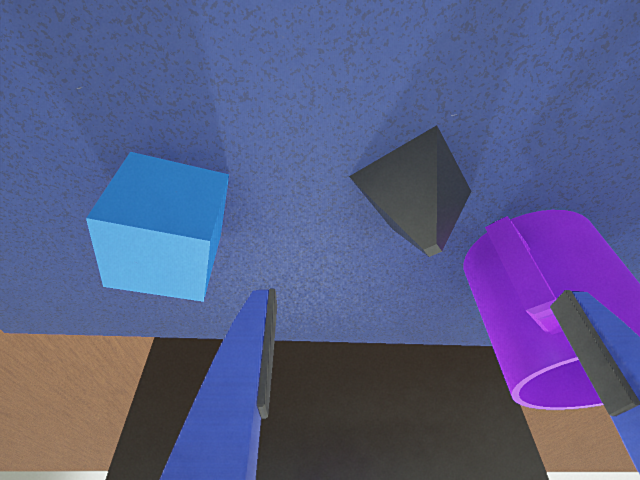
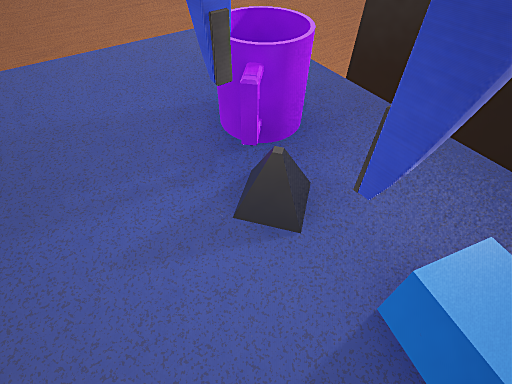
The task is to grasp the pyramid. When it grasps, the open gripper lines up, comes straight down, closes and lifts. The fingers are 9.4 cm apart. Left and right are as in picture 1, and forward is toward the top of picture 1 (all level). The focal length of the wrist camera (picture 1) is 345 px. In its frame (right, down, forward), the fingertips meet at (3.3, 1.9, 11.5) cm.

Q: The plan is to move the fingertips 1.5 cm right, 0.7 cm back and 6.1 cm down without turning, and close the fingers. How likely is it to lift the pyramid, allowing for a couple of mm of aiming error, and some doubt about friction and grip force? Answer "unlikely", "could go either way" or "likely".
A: unlikely

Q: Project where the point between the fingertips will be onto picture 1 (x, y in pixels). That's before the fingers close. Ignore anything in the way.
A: (418, 195)
